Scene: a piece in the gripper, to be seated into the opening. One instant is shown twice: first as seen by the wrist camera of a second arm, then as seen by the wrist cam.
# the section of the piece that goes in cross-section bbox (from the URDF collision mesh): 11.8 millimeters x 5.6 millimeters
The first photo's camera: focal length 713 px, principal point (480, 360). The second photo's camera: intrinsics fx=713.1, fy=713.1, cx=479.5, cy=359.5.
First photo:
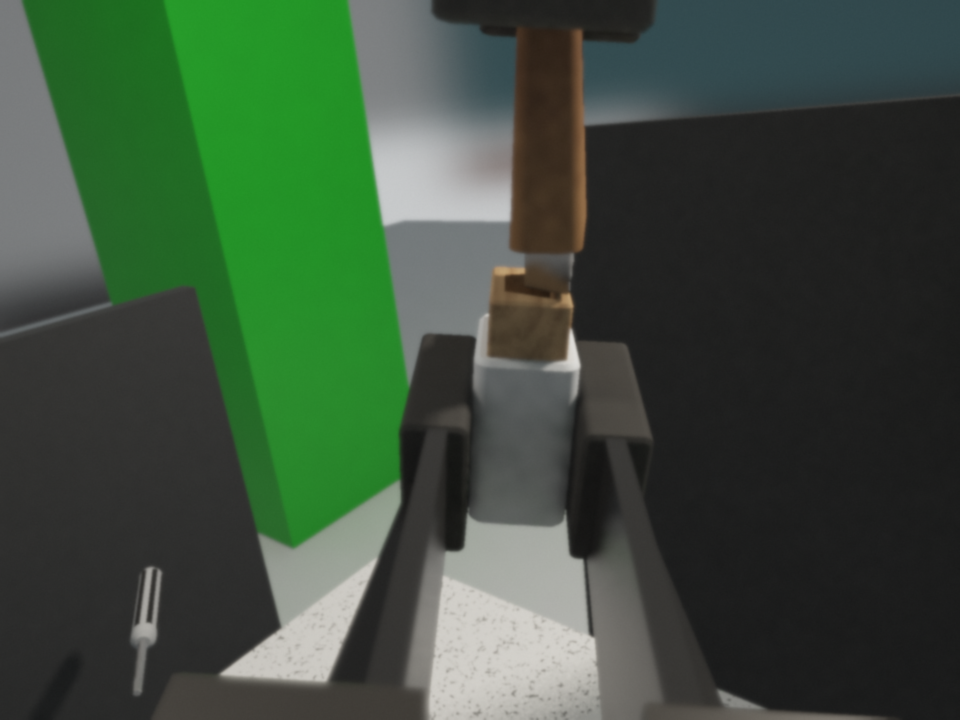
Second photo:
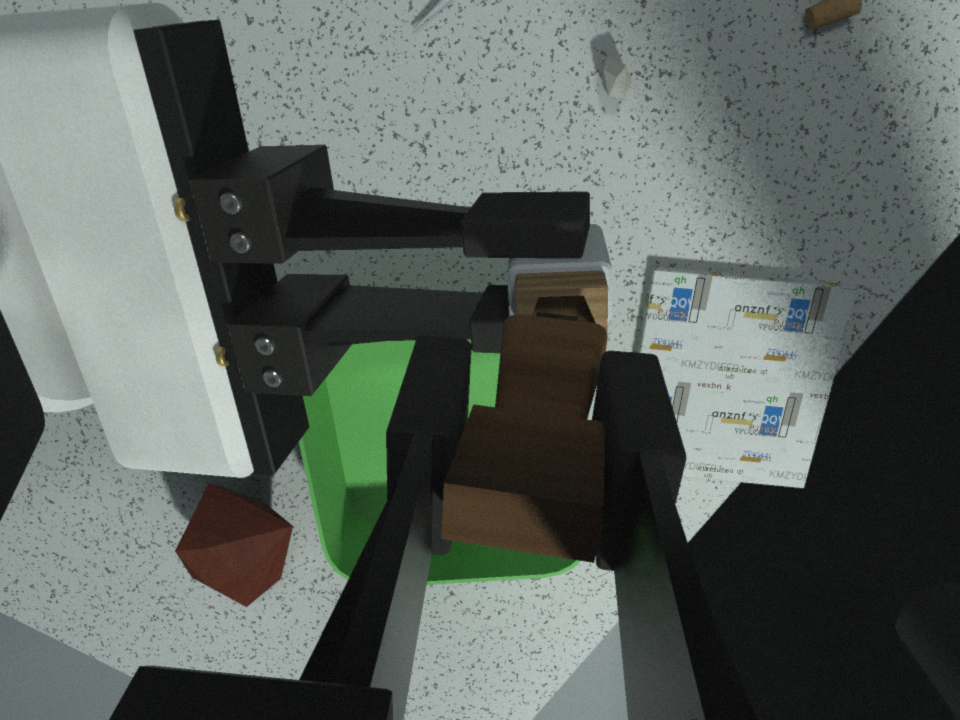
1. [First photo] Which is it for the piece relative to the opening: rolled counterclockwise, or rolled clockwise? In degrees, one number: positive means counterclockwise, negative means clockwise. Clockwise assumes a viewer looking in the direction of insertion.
-6.9

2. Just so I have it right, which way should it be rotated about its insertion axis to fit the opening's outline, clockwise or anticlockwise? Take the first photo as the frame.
Anticlockwise

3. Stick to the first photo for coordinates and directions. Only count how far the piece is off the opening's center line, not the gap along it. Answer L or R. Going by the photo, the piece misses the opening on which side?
R

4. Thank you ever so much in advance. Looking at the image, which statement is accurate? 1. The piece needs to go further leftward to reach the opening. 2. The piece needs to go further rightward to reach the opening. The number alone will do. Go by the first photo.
1

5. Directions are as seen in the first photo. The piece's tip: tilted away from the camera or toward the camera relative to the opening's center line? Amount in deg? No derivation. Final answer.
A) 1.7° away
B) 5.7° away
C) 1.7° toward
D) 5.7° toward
B

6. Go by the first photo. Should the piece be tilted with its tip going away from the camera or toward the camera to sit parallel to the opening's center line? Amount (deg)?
toward, 5.7°

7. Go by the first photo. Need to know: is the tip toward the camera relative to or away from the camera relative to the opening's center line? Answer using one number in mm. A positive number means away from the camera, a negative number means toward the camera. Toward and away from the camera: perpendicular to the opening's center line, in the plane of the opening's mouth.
-1

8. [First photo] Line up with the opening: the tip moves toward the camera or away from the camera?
away

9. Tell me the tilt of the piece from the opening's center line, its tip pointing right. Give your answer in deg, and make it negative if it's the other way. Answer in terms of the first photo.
+3.9

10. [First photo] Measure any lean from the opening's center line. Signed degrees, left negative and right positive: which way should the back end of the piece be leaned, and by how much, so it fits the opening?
+3.9°
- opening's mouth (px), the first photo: (529, 283)
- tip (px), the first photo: (549, 277)
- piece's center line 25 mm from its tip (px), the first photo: (550, 67)
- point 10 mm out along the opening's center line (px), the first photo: (534, 206)
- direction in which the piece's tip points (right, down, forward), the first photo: [0.04, 0.89, 0.46]
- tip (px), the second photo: (556, 327)
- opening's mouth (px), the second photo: (561, 312)
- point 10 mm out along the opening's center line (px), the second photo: (563, 337)
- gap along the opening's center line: 1 mm
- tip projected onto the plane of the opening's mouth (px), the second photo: (556, 324)
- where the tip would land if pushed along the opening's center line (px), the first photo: (548, 286)
